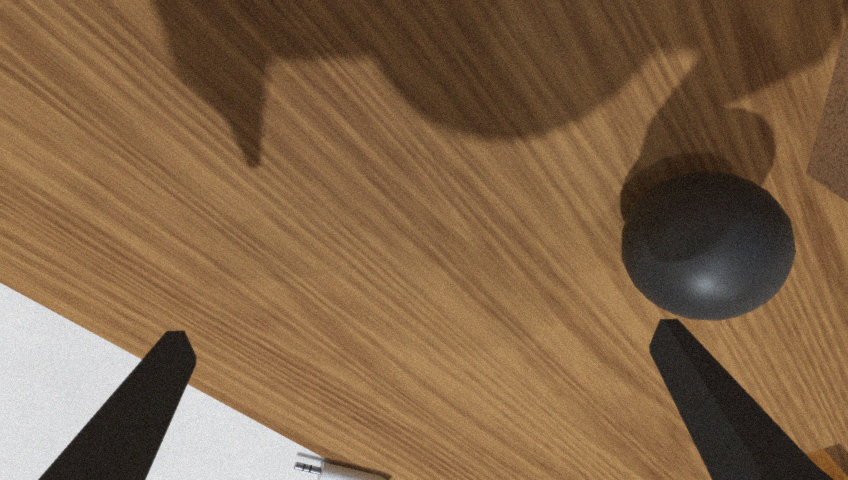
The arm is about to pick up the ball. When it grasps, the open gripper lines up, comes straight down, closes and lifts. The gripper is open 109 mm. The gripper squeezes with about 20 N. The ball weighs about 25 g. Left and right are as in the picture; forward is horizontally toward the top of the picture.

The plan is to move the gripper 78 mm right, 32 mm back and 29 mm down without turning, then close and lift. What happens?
The fingers miss it, and close on air.
